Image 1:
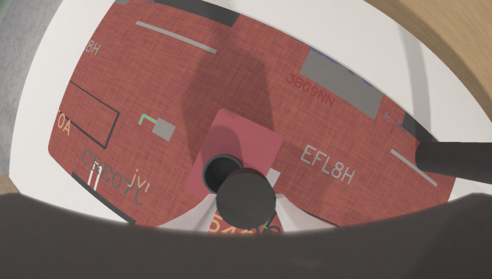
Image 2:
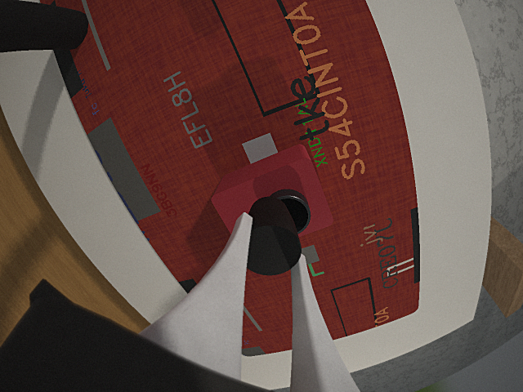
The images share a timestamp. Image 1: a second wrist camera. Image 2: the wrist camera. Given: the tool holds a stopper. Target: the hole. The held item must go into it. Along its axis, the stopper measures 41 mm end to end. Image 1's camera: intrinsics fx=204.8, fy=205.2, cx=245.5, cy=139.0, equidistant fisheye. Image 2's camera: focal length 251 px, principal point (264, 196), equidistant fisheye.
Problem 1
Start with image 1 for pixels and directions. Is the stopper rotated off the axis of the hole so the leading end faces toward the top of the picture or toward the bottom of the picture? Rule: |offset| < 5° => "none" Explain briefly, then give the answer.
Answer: Leading end at (247, 183)
30 mm back along its center line: (246, 196)
If it were straight, that would be at (247, 194)
The difference has a component of 1.5 px toward the bottom of the picture
At about 1.64 px/mm, that's 1.5 / 1.64 = 0.9 mm
Its back end leans asin(0.9 / 30) = 2° that way, so its leading end points toward the top of the picture
So: none

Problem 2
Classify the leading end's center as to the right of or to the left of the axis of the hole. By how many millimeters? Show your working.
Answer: Leading end at (247, 183), hole at (223, 176)
Gap along the axis ≈ 20.0 mm
Pushed straight in, it lands at (246, 178)
Its miss has a component of 23.7 px right
Scale that way ≈ 1.22 px/mm
Offset = 23.7 / 1.22 = 19.4 mm
So: Right, 19.4 mm
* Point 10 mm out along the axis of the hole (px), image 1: (221, 178)
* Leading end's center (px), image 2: (268, 213)
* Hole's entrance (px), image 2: (287, 217)
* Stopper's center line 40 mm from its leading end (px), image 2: (269, 251)
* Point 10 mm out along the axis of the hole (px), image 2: (287, 224)
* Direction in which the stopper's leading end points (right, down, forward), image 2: [0.00, -0.42, 0.91]
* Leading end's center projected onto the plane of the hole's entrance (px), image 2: (269, 200)

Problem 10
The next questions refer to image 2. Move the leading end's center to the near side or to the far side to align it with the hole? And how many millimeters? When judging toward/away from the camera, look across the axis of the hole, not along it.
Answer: Far side, 15.0 mm

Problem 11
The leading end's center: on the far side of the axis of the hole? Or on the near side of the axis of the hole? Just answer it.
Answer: Near side

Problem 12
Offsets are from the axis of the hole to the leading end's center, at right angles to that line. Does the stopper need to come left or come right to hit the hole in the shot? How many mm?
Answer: Right, 12.7 mm

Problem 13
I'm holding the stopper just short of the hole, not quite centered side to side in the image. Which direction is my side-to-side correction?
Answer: Rightward.
